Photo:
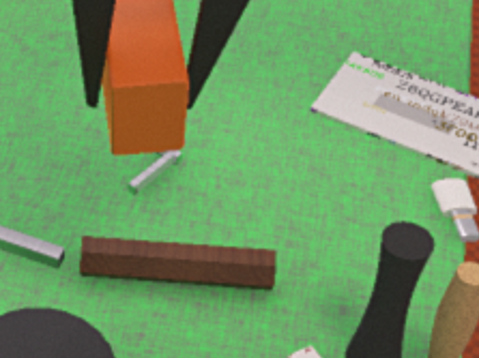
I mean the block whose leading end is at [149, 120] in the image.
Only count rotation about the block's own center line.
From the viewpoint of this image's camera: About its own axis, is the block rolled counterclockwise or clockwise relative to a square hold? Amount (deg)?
10° counterclockwise

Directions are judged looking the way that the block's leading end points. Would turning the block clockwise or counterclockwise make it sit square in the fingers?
Counterclockwise

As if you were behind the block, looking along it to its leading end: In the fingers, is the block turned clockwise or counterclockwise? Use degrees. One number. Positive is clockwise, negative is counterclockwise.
10

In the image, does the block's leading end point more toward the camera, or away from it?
Toward
